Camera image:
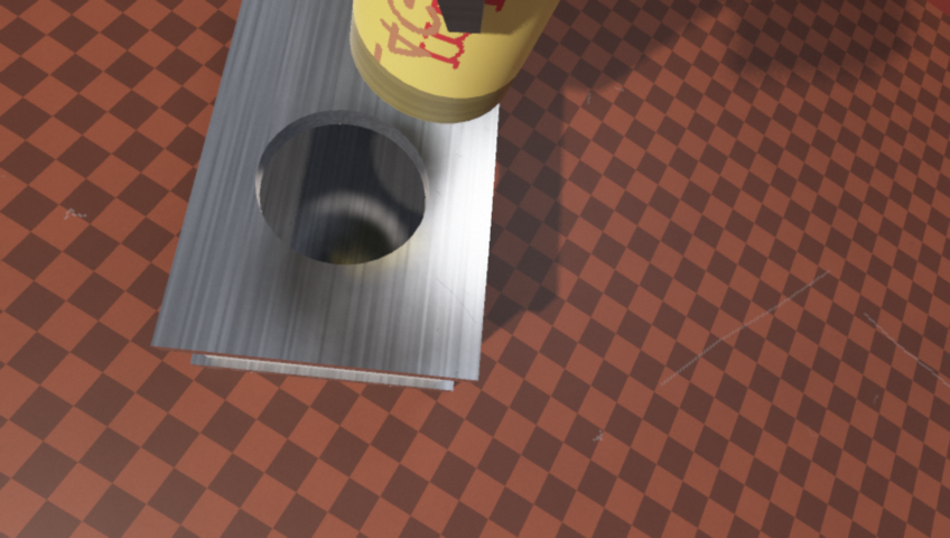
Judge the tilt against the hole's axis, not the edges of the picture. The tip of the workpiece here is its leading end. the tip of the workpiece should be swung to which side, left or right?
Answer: right
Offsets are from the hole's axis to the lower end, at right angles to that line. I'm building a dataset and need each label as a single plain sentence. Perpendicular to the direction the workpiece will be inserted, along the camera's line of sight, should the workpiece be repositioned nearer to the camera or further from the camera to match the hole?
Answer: It should be repositioned nearer to the camera.
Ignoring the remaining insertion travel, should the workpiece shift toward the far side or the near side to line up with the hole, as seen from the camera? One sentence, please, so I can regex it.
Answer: It should shift toward the near side.
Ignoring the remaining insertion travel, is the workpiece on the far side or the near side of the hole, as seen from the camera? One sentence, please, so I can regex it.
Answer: It is on the far side.
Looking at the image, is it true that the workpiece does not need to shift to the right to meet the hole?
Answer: Yes
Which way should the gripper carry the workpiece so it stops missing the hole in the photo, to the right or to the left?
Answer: It should carry it to the left.
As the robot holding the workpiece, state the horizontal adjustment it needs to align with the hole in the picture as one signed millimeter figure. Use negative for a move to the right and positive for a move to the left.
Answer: +13.9 mm
